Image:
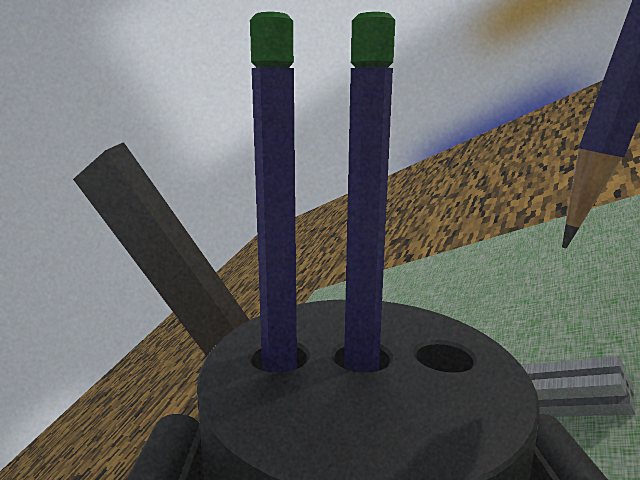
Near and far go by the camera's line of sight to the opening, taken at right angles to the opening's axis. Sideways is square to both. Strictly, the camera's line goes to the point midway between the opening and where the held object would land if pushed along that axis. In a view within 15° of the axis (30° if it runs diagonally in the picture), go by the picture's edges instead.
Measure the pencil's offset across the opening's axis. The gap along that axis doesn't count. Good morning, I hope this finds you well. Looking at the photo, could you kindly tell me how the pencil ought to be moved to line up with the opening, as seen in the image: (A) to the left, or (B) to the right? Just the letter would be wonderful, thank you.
A
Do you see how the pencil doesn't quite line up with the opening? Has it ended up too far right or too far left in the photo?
It's ended up too far right.
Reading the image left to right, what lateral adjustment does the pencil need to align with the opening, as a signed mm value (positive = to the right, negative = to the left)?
-19.6 mm
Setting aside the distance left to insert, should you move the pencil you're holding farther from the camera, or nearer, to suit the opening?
Farther
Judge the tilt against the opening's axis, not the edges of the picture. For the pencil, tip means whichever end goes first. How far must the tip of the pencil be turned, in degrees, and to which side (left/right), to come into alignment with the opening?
10 degrees, right
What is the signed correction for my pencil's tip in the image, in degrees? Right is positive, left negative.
10°
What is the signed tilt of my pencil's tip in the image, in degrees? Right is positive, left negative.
-10°
